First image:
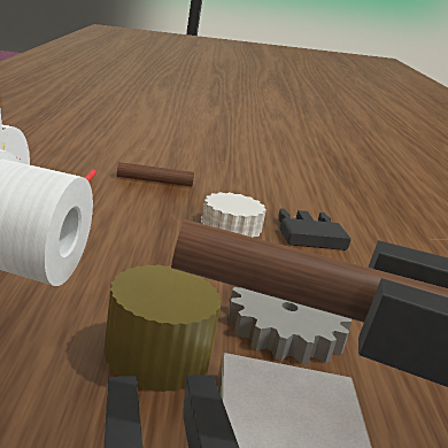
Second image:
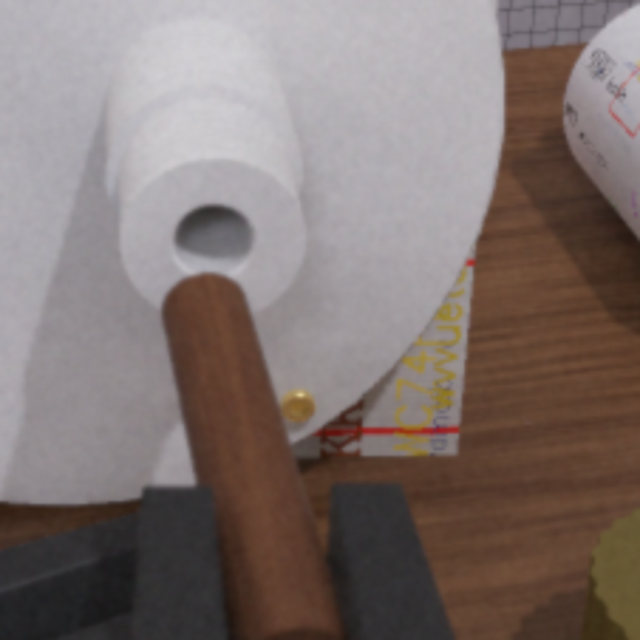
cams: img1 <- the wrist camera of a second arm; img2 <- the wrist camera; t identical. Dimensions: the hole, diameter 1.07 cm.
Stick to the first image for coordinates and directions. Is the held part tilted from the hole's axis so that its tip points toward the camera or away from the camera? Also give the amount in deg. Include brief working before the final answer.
If it were straight, the held part would be seen about 80° from end-on
It's seen about 86° from end-on
Its back end leans 86 - 80 = 6° away from the camera, so its tip points toward the camera
=> toward, 6 degrees
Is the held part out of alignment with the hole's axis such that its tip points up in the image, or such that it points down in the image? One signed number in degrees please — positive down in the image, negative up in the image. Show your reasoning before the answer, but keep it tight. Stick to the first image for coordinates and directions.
Tip at (178, 243)
30 mm back along its center line: (329, 284)
If it were straight, that would be at (332, 282)
The difference has a component of 3.0 px down in the image
At about 5.27 px/mm, that's 3.0 / 5.27 = 0.6 mm
Its back end leans asin(0.6 / 30) = 1° that way, so its tip points up in the image
=> -1
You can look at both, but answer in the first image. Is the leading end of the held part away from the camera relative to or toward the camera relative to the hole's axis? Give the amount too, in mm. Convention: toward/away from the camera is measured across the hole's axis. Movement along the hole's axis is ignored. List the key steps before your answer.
The first image: tip at (178, 243), hole at (70, 231)
The second image: tip at (204, 308), hole at (213, 242)
Let g be the gap along the axis, d the offset away from the first image's camera, and s the offset downward in the first image
s ≈ -3.2 mm
In the first image it looks 21.7 mm out along the axis: 0.93 g + 0.36 d = 21.7
In the second image it looks -2.1 mm across the axis (right is positive): 0.82 d - 0.57 s = -2.1
Solving: g = 25.2 mm, d = -4.8 mm
=> toward, 4.8 mm
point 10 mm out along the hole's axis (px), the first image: (111, 242)
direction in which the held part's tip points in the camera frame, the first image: [-0.95, -0.25, 0.20]
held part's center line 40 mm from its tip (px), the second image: (268, 560)
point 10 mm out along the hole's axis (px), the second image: (218, 280)
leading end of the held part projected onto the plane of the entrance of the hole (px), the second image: (193, 209)
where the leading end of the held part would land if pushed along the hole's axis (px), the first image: (66, 215)
